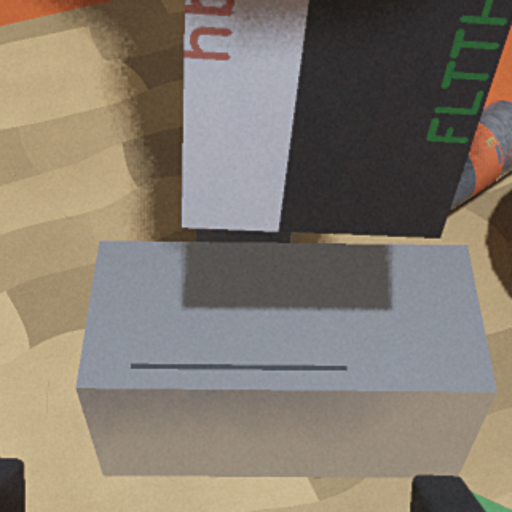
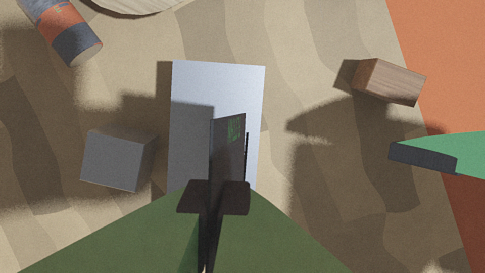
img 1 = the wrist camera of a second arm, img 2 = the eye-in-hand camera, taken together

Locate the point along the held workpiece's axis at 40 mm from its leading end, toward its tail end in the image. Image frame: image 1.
[345, 47]
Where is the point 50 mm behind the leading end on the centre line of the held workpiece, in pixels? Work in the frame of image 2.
[227, 196]
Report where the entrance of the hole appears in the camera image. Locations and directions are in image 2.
[243, 179]
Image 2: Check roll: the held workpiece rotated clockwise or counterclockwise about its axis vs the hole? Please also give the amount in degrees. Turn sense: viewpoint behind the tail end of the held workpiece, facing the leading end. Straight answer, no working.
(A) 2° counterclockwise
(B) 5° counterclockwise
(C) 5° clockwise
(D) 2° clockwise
A
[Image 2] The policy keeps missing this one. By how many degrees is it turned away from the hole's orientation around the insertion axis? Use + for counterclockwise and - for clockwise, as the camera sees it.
2°
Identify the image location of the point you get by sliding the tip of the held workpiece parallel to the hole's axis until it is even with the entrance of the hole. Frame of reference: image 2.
[243, 152]
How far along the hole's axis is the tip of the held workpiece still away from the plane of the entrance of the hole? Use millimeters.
46.2 mm
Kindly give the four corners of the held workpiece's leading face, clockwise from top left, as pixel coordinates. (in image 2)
[244, 115], [246, 115], [241, 227], [239, 227]
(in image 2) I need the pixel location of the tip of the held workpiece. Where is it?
[242, 172]
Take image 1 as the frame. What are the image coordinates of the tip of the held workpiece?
[312, 232]
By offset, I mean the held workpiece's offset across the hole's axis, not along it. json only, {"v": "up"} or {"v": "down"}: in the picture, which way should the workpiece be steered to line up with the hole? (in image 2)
{"v": "down"}
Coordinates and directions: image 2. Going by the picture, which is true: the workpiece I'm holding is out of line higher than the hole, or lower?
higher
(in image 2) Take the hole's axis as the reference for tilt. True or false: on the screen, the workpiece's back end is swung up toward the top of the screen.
True
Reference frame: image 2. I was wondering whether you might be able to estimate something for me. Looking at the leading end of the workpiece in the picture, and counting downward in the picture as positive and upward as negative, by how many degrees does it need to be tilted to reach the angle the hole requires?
-5°
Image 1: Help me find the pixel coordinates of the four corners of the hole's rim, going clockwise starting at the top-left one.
[133, 363], [343, 365], [344, 370], [133, 368]
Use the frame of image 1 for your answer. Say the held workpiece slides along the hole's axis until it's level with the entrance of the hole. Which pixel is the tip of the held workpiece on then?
[300, 363]
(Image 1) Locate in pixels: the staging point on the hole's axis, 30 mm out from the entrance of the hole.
[237, 288]
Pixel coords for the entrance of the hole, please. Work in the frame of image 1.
[238, 367]
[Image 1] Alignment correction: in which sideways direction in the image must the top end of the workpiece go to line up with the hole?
Left
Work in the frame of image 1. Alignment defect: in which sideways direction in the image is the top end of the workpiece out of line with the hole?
Right
